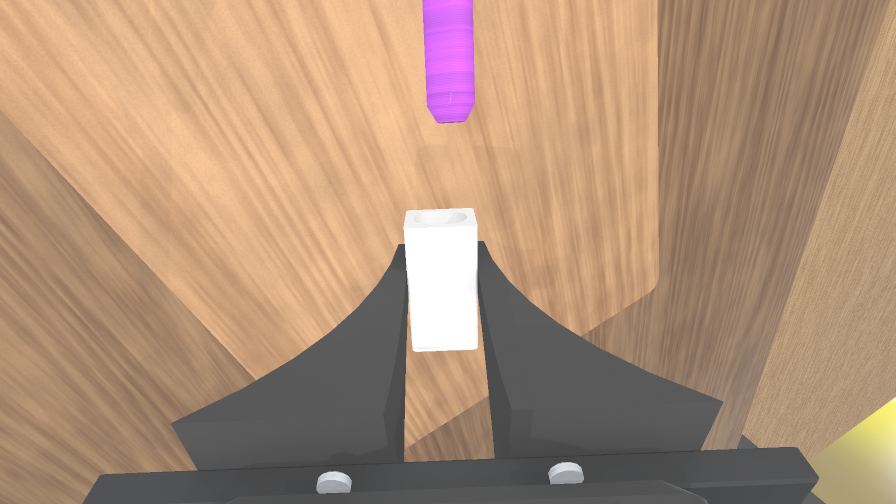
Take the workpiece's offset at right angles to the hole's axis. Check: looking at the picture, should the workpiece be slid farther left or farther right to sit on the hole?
Farther left
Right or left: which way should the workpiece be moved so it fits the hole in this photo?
left
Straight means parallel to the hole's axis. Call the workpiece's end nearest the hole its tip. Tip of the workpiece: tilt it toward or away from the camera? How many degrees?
Away, 11°
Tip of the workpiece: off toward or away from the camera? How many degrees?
Toward, 11°
